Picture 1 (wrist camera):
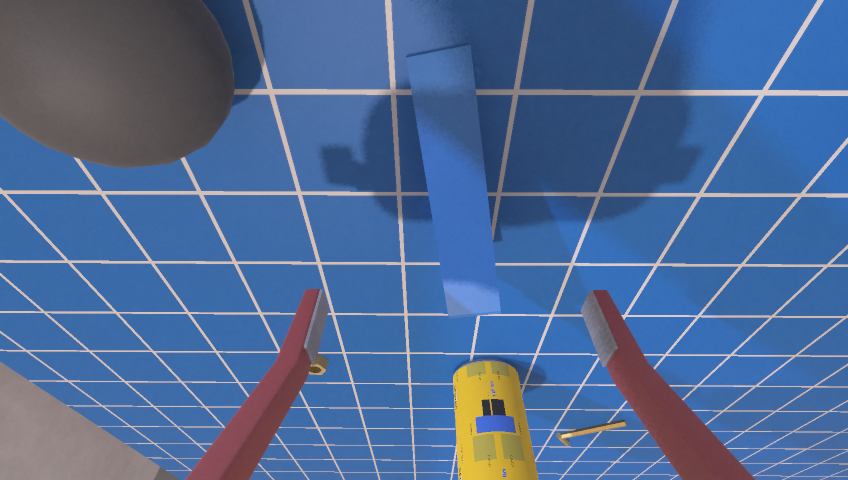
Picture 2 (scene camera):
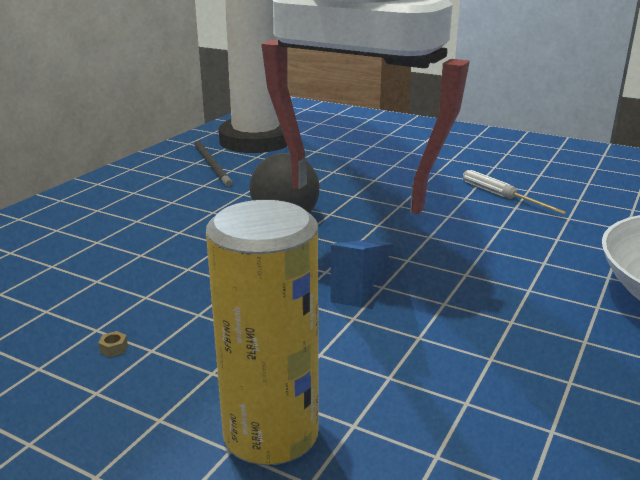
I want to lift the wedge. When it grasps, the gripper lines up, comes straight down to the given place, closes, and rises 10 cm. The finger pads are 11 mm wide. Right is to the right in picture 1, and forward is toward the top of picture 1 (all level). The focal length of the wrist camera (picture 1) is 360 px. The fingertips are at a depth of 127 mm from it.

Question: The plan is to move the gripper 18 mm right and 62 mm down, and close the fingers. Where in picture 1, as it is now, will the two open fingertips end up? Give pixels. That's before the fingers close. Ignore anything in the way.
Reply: (390, 197) and (579, 197)

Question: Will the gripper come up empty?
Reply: No
